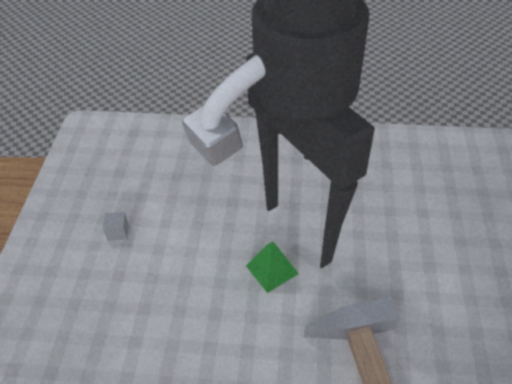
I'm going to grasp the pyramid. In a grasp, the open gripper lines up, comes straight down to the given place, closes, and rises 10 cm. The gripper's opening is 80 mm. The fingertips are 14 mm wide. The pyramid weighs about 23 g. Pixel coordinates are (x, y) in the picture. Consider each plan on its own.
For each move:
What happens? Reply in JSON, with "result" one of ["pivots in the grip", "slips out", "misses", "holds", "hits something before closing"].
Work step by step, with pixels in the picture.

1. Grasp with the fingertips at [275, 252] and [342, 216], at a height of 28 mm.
Way in: a finger hits the pyramid at [275, 244].
Answer: {"result": "hits something before closing"}

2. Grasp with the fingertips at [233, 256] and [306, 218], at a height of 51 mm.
Way in: clear.
Between the pads: nothing. They close 8 mm short of it.
Answer: {"result": "misses"}
